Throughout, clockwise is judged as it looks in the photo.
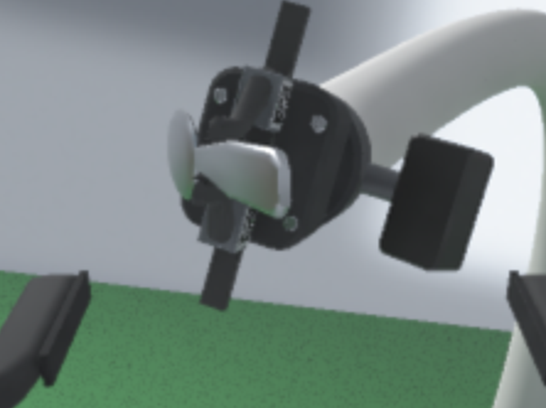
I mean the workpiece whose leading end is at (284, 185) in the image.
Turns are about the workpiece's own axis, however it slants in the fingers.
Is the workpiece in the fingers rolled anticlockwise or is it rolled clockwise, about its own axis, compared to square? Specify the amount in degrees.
anticlockwise, 17°
